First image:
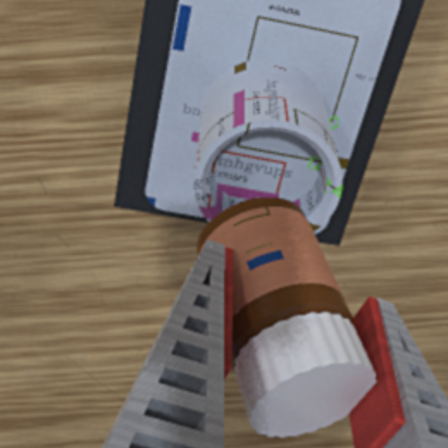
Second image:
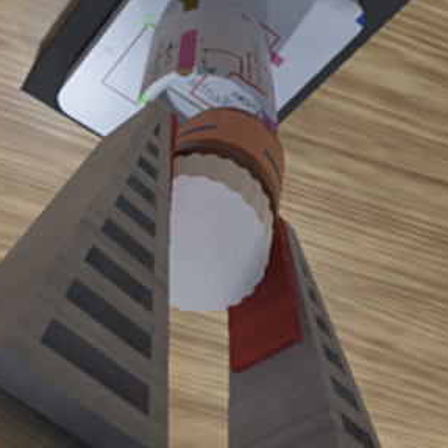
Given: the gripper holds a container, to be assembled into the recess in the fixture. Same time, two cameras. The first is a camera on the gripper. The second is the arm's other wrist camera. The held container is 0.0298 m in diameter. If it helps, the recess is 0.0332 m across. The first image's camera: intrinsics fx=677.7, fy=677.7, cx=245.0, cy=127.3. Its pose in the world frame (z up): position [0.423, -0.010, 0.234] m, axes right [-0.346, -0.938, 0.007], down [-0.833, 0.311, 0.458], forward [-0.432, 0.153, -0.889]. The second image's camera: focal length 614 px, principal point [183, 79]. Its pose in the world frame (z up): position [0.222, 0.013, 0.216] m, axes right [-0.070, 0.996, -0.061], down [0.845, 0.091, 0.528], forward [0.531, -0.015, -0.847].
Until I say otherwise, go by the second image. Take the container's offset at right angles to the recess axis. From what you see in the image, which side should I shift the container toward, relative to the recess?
The left
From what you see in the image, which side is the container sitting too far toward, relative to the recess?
The right
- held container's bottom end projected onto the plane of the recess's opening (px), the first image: [249, 199]
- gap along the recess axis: 16 mm
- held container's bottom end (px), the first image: [250, 232]
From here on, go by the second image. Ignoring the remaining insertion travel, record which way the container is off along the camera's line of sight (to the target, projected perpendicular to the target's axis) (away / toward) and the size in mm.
Toward, 2 mm
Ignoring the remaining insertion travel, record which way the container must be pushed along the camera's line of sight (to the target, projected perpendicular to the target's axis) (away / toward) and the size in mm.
Away, 2 mm
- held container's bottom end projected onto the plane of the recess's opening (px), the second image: [227, 124]
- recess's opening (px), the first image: [268, 186]
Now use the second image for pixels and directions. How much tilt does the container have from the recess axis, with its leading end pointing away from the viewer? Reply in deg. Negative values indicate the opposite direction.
19
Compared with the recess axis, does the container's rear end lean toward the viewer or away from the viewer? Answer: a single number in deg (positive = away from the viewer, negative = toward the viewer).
-19
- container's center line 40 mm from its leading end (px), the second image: [200, 227]
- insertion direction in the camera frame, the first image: [-0.01, -0.46, 0.89]
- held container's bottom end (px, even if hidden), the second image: [227, 159]
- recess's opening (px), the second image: [205, 128]
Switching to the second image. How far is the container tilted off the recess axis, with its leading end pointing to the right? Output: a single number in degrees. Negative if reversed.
8
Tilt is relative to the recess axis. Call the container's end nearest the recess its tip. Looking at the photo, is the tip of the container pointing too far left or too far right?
It's pointing too far right.
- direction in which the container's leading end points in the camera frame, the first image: [-0.27, -0.63, 0.73]
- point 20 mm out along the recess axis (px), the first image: [270, 228]
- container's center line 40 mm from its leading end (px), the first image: [301, 369]
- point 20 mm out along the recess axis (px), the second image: [202, 174]
